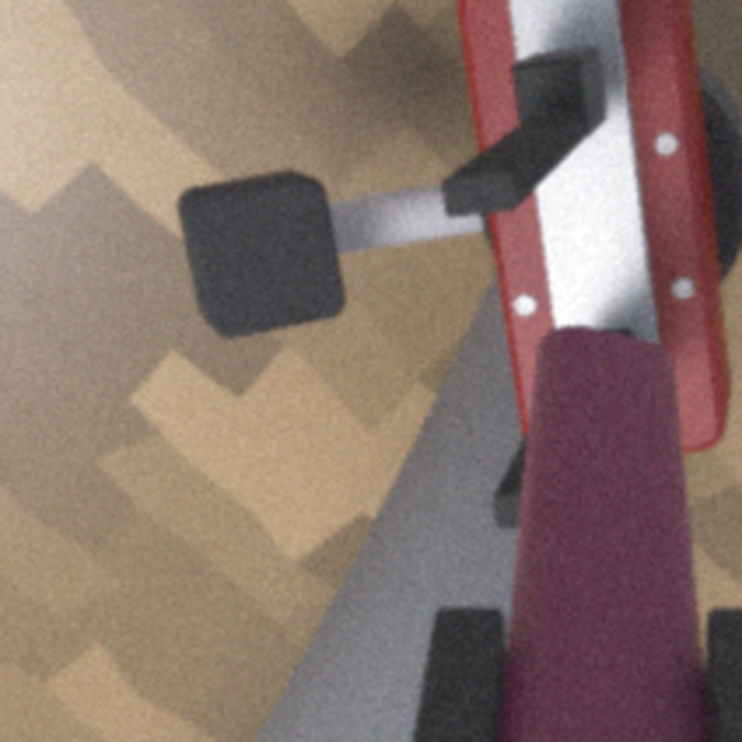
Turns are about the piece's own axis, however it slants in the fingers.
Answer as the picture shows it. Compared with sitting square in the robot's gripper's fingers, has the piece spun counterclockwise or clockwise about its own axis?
clockwise
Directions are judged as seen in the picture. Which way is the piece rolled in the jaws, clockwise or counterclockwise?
clockwise
